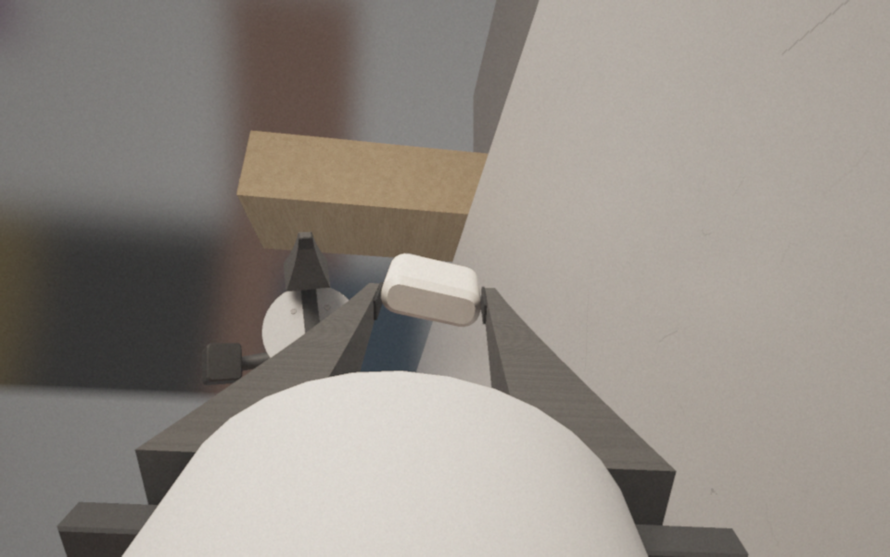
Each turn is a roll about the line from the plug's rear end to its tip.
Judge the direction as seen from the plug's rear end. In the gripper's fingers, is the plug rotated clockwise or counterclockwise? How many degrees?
11.3° clockwise
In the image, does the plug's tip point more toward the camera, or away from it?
away
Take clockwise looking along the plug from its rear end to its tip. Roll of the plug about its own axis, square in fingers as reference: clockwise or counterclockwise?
clockwise
